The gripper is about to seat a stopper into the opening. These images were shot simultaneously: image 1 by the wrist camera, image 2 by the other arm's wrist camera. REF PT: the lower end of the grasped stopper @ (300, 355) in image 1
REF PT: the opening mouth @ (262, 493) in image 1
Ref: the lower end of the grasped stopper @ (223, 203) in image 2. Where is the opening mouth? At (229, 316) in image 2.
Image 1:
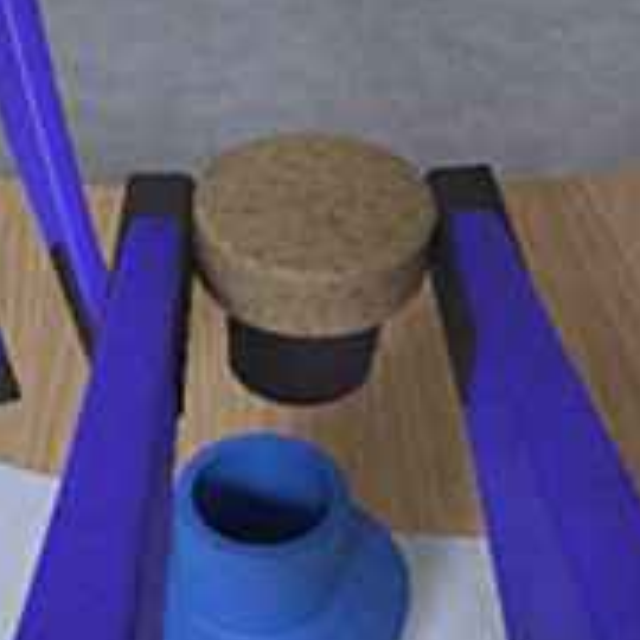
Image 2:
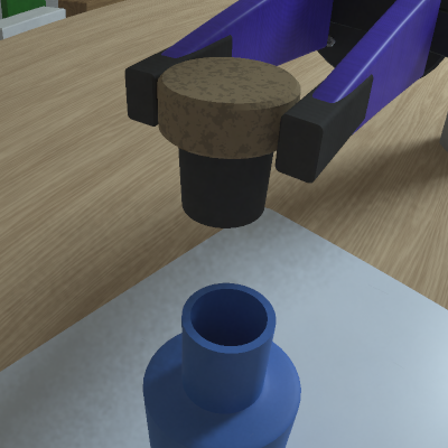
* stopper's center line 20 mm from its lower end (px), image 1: (309, 264)
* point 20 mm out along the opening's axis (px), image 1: (265, 429)
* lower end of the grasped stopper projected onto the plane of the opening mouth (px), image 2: (216, 310)
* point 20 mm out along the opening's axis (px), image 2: (233, 266)
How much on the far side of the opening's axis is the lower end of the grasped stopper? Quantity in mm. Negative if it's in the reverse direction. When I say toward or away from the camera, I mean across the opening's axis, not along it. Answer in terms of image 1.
0
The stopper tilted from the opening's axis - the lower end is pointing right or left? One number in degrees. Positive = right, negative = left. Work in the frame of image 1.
-1.0
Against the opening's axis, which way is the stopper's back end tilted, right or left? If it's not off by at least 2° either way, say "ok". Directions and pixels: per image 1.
ok
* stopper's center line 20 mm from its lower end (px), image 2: (227, 130)
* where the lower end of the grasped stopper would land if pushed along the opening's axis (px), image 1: (289, 492)
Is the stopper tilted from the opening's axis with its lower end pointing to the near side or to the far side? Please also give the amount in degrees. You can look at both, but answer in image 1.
0.1° to the near side
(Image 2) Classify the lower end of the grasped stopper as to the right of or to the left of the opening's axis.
left
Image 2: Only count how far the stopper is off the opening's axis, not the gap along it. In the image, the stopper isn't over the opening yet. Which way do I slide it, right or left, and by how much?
Right, 4 mm
